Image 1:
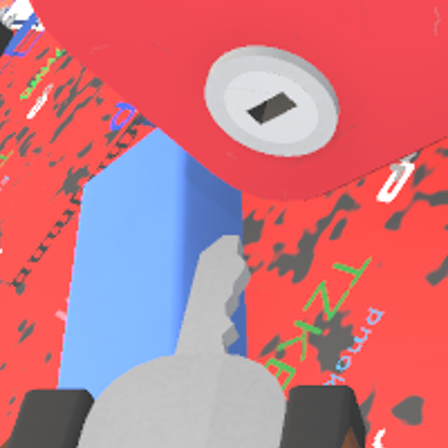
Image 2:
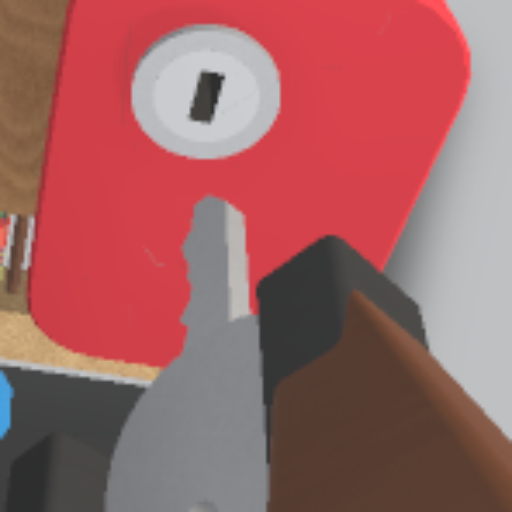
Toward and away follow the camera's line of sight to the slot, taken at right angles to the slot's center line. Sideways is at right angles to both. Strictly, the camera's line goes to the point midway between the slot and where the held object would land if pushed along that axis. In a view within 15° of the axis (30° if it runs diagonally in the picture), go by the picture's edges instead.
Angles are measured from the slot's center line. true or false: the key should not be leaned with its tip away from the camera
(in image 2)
false
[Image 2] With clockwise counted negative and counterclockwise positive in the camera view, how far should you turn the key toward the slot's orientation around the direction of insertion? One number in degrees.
+31°
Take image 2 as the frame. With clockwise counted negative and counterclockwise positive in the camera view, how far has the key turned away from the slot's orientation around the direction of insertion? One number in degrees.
-31°
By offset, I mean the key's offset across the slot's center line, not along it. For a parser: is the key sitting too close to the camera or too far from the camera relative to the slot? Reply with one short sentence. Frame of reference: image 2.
It is too close to the camera.
